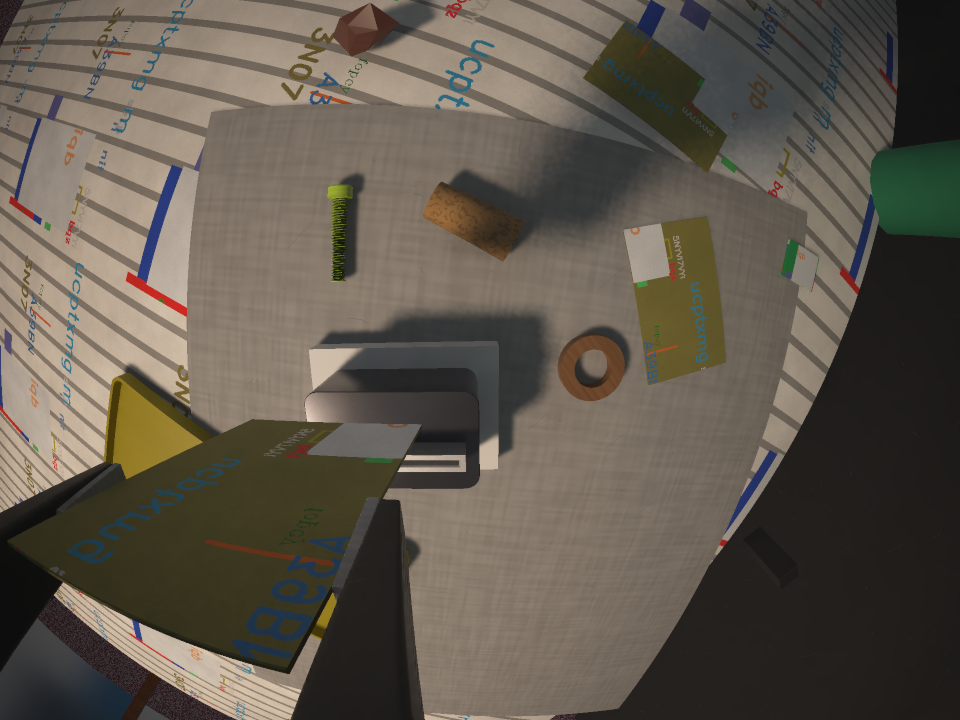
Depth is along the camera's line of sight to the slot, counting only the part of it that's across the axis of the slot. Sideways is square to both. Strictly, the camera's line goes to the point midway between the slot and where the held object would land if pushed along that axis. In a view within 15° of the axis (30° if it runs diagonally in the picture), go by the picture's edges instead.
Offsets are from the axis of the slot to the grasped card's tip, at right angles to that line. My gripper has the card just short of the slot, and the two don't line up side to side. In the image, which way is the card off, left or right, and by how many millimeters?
Left, 23.3 mm

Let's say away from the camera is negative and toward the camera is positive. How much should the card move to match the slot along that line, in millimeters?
-22.4 mm

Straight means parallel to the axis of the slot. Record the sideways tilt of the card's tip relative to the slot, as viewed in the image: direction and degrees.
Right, 5.6°

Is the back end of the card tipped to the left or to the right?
left

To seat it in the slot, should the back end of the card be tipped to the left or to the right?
right

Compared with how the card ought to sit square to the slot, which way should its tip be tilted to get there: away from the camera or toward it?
Toward it

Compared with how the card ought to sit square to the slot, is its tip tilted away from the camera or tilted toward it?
Away from the camera

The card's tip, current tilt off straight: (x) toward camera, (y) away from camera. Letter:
y
